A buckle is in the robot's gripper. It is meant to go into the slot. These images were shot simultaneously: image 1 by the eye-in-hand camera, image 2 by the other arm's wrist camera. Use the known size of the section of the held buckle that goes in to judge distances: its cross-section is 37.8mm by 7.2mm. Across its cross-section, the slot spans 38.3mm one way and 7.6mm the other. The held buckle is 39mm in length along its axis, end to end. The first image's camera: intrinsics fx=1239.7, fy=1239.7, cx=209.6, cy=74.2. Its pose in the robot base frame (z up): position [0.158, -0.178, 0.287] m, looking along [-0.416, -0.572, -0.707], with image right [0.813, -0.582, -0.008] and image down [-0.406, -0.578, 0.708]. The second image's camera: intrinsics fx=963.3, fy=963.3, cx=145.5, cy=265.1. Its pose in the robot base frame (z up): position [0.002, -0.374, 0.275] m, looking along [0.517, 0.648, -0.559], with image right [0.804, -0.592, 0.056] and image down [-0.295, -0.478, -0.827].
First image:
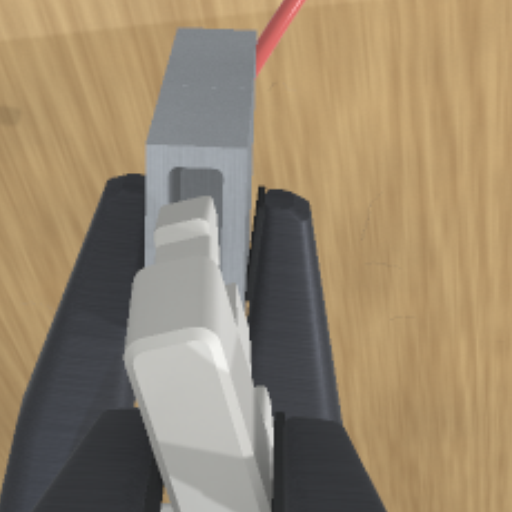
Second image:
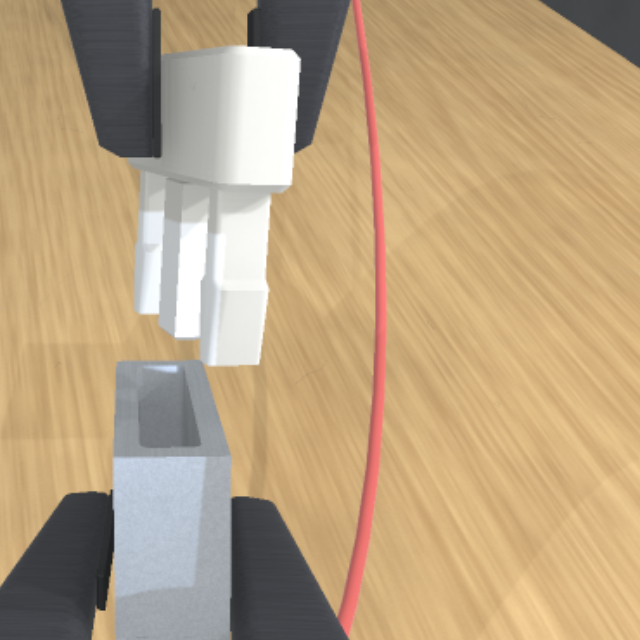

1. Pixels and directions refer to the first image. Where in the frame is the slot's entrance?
(193, 289)
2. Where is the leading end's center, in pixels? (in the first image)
(216, 309)
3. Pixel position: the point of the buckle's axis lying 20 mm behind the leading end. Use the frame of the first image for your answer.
(217, 396)
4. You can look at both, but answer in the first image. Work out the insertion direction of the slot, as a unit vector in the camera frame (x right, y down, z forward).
[0.06, -0.34, 0.94]
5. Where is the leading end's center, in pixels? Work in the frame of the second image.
(190, 333)
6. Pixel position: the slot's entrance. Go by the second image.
(164, 401)
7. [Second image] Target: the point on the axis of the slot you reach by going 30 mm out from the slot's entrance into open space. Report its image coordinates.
(163, 189)
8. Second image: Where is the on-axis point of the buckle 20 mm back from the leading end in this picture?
(198, 194)
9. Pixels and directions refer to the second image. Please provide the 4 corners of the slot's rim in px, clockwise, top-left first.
(136, 366), (183, 365), (202, 447), (139, 448)
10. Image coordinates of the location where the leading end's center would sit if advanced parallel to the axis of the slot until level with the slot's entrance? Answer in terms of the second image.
(190, 395)
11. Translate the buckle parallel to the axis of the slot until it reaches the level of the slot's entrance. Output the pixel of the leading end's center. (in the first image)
(220, 276)
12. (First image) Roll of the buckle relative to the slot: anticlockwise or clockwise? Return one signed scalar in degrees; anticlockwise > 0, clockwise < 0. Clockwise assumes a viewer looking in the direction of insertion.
16
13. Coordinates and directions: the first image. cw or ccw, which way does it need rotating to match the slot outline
cw
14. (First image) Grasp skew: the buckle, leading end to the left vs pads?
Yes
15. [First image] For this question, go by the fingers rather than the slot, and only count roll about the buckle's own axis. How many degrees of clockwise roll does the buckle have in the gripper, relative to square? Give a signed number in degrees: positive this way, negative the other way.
-16
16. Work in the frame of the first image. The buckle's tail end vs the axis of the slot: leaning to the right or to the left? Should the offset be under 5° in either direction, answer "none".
none
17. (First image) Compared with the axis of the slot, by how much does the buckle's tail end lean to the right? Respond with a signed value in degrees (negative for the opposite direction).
3
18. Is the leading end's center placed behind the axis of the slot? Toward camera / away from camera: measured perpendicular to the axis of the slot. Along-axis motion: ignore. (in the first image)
No
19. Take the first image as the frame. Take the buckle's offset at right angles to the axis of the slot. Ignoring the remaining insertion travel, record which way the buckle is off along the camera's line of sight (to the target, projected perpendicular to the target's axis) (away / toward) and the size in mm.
Toward, 3 mm
